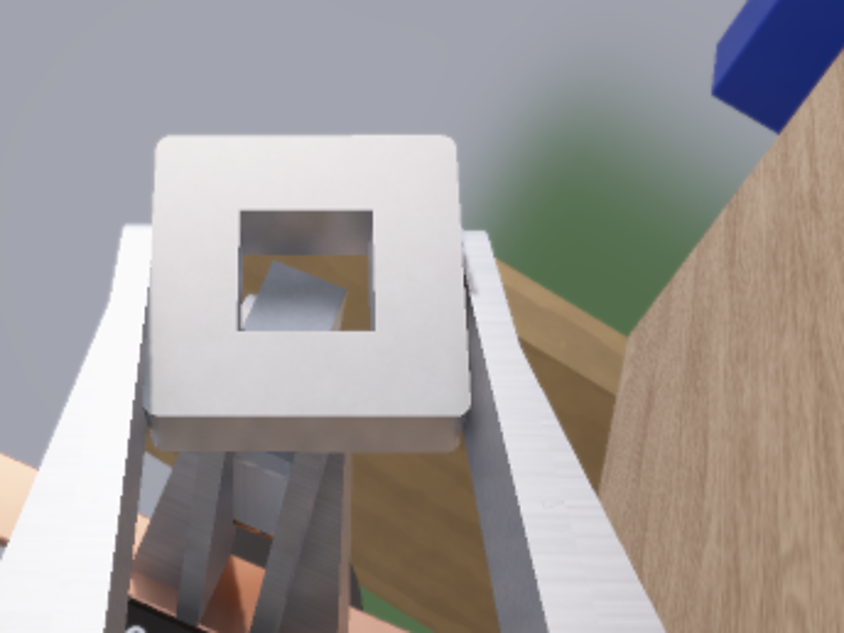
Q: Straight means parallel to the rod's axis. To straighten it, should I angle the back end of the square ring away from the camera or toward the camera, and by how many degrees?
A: Toward the camera, 5 degrees

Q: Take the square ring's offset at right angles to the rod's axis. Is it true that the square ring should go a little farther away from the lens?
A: Yes

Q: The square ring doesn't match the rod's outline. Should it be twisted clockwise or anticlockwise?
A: clockwise

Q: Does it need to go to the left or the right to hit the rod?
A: left

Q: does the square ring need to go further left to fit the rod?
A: yes

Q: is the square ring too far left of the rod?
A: no

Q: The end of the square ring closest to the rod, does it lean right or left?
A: It leans right.

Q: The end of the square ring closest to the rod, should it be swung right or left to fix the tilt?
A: It should be swung left.

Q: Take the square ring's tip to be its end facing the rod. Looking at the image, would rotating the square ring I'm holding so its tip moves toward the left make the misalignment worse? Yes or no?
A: No
